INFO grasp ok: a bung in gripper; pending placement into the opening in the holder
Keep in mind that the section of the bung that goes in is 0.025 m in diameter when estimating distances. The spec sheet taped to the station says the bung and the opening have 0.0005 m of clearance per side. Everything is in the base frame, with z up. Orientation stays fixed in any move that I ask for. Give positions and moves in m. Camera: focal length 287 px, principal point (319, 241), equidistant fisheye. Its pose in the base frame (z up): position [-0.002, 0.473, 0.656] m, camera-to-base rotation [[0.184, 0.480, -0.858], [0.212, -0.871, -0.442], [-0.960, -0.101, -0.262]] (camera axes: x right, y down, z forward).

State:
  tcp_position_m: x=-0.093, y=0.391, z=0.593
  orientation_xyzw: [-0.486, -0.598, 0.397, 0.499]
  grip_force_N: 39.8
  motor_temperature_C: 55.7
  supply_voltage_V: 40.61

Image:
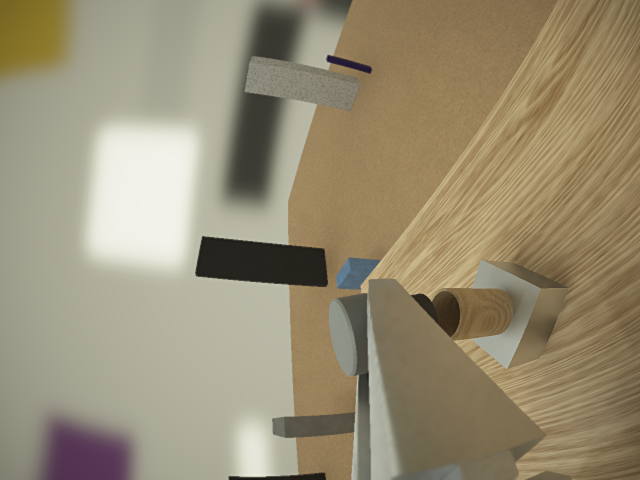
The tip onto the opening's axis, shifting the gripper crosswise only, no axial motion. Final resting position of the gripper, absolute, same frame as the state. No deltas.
x=-0.099, y=0.387, z=0.593
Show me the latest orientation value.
[-0.486, -0.598, 0.397, 0.499]
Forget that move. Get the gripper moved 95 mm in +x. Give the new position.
x=0.002, y=0.391, z=0.593
